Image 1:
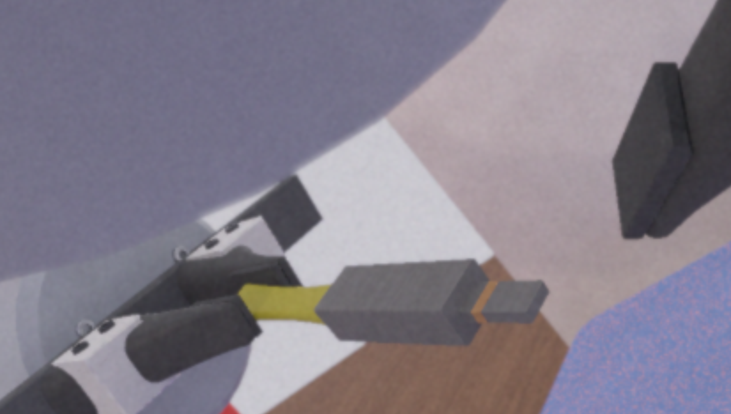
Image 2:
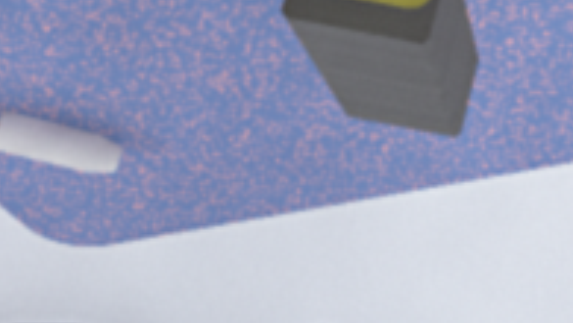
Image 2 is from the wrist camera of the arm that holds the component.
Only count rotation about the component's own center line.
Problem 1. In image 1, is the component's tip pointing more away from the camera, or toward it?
Toward
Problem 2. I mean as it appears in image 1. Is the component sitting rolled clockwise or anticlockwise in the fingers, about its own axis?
Anticlockwise
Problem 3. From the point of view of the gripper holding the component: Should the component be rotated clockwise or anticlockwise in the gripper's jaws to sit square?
Anticlockwise
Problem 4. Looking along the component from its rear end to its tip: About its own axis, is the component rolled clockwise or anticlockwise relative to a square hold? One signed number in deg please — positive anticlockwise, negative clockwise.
-12
